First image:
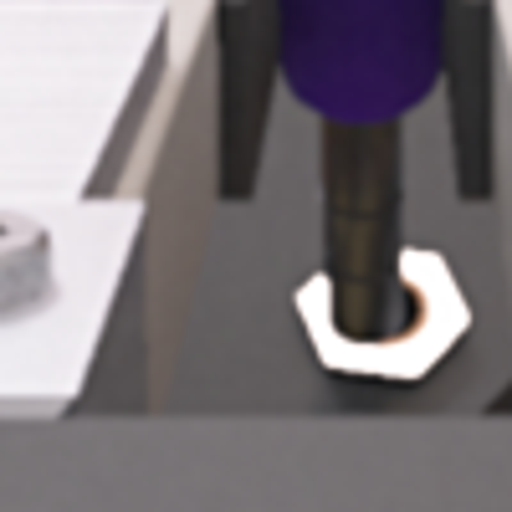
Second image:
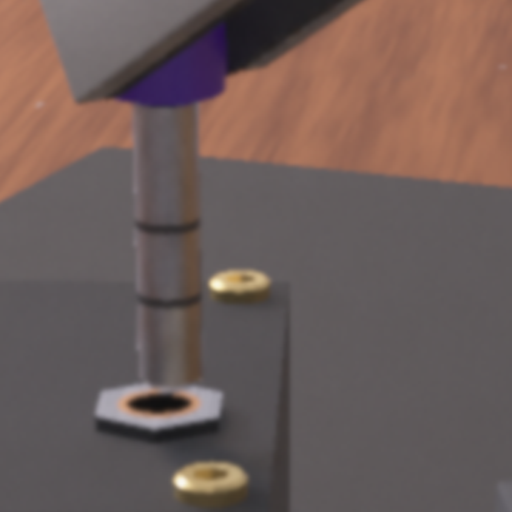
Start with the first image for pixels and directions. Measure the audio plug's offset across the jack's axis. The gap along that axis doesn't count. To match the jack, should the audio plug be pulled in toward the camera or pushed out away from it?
Pushed out
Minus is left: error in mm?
-1.5 mm
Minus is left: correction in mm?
1.5 mm
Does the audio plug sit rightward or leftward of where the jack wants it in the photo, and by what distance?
Leftward, 1.5 mm
